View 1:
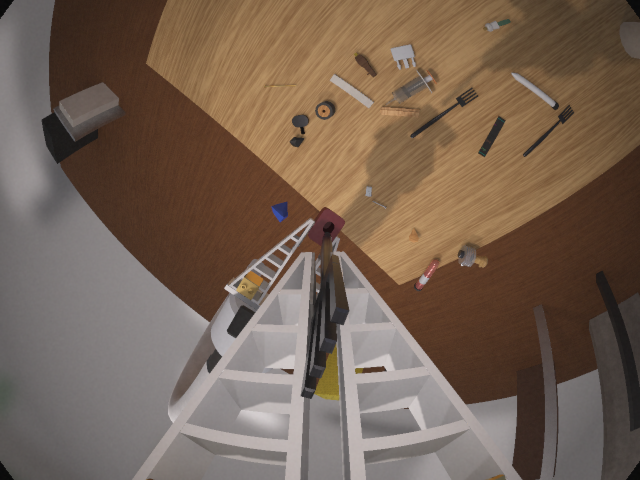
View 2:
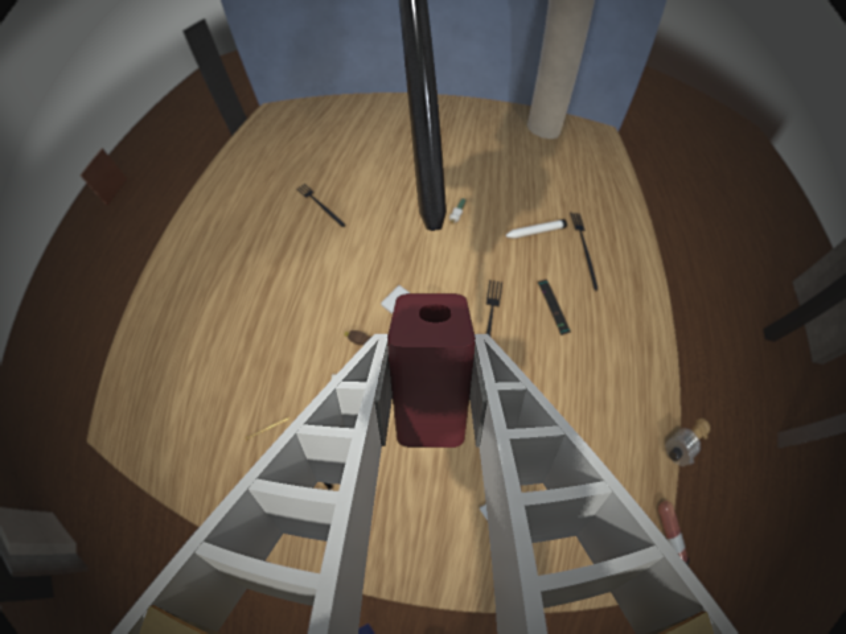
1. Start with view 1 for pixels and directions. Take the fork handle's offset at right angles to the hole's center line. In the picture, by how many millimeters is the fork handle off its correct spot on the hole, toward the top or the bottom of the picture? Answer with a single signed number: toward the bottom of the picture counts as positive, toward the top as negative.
+3.5 mm

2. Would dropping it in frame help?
No

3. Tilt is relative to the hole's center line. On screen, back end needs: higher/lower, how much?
Lower, 2°

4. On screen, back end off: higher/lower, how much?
Higher, 2°

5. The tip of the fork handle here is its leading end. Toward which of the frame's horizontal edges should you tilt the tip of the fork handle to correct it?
Toward the top edge

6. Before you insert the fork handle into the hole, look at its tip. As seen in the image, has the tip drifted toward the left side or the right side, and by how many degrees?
The right side, 3 degrees

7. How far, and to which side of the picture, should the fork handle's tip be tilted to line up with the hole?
3° to the left

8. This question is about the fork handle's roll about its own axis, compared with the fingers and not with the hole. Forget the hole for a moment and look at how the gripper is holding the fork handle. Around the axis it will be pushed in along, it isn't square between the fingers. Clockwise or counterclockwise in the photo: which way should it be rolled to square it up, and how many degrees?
counterclockwise, 19 degrees

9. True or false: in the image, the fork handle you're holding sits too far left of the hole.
True

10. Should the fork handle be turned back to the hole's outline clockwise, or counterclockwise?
clockwise

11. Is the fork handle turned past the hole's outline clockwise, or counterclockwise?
counterclockwise
